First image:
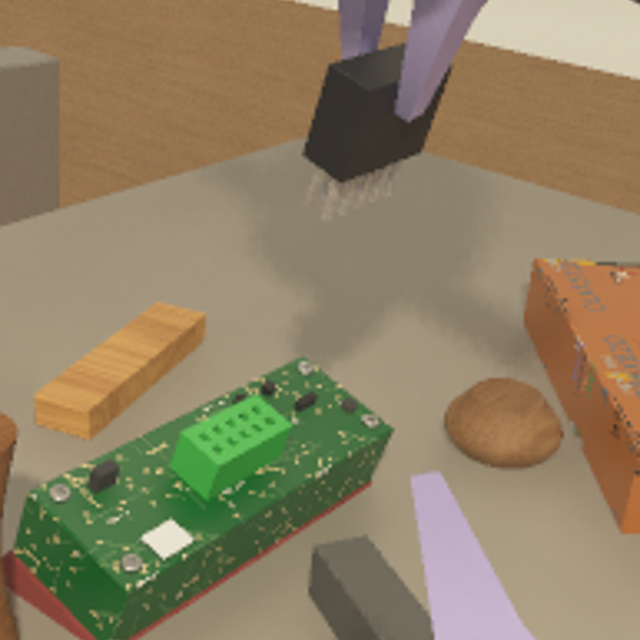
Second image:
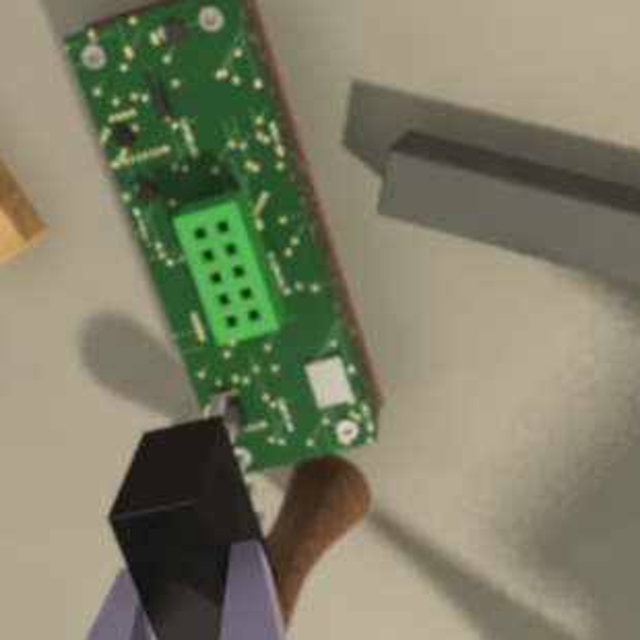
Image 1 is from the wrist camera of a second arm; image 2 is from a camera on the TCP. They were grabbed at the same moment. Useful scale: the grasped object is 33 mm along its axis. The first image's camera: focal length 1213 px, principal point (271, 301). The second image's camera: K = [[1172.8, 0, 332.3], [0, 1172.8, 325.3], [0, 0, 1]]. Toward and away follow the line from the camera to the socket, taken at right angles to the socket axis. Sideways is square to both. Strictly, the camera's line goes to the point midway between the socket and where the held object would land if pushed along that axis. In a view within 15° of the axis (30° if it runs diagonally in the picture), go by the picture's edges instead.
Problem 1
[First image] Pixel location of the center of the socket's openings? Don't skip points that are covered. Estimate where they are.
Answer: (238, 428)
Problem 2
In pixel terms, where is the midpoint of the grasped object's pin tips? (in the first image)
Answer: (348, 199)
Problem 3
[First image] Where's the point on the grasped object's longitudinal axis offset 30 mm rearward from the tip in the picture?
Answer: (388, 78)
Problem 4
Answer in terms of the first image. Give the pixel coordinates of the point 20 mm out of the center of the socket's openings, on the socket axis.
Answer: (259, 371)
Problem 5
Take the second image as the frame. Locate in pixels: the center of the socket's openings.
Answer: (226, 274)
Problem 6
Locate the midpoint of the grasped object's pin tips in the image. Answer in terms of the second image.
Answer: (224, 462)
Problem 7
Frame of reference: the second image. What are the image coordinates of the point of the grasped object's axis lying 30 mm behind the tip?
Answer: (190, 584)
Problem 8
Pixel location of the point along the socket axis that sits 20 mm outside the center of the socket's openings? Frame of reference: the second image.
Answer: (210, 304)
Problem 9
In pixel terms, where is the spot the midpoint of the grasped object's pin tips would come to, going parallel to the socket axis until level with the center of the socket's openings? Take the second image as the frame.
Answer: (284, 295)
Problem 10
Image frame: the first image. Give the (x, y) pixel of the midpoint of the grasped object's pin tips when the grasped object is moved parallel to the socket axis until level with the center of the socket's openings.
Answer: (246, 463)
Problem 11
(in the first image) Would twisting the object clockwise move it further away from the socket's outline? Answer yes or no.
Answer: Yes
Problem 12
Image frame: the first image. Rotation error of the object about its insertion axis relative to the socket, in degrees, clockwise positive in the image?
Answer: +2
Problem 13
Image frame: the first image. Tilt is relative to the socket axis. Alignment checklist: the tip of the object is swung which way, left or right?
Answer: right
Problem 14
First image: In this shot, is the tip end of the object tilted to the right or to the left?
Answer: It's tilted to the right.
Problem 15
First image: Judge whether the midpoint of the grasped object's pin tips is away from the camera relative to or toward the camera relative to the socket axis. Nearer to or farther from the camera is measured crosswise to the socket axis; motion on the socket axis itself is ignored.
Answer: toward
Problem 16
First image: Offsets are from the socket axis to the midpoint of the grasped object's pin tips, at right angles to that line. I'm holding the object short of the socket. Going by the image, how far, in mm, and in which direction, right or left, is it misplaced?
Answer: 5.2 mm, right
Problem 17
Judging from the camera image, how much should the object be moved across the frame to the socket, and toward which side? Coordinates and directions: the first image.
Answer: 5.2 mm toward the left
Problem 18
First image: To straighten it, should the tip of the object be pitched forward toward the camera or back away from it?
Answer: The tip should be pitched forward toward the camera.
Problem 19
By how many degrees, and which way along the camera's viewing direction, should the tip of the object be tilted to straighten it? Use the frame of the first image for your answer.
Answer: 3° toward the camera
